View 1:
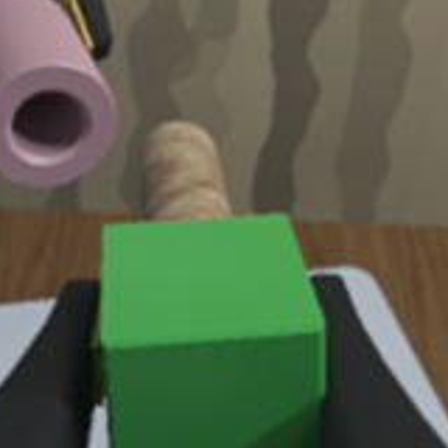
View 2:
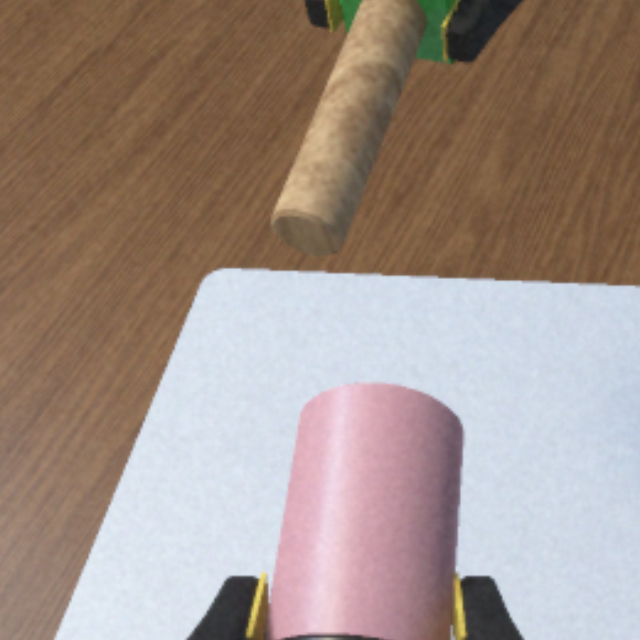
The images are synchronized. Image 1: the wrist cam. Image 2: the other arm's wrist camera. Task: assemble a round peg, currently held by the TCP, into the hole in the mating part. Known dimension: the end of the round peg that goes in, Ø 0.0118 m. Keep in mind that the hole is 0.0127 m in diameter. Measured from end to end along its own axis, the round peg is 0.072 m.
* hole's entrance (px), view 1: (49, 127)
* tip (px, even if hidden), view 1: (177, 157)
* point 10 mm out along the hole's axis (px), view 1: (61, 154)
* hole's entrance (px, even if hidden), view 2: (381, 428)
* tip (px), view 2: (305, 236)
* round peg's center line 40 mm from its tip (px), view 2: (383, 41)
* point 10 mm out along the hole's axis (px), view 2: (388, 371)
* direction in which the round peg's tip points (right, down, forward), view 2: [-0.30, 0.89, -0.34]
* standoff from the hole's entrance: 30 mm
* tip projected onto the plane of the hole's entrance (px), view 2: (276, 395)
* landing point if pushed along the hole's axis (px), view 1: (128, 76)

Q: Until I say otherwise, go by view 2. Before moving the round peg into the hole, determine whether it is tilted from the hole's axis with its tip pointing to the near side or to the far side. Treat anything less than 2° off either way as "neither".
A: far side

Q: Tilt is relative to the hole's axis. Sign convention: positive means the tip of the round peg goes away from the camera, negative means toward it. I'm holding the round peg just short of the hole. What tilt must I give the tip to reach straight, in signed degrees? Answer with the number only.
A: -12

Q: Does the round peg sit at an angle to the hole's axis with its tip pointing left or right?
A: left

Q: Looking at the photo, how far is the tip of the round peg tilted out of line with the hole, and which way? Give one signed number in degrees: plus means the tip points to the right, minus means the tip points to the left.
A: -11°

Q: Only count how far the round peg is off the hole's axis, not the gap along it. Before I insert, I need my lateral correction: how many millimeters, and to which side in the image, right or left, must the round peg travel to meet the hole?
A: 15 mm, right

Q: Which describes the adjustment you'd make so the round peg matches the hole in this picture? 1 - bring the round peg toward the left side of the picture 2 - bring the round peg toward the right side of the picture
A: 2

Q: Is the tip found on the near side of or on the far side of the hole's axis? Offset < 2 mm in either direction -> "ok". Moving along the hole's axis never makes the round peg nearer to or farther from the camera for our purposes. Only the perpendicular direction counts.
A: near side

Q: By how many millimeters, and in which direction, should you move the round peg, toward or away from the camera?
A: 4 mm away from the camera

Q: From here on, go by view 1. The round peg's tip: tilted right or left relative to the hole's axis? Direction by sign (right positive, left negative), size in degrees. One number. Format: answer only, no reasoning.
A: +9

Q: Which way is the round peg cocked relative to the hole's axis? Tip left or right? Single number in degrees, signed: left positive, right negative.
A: -9
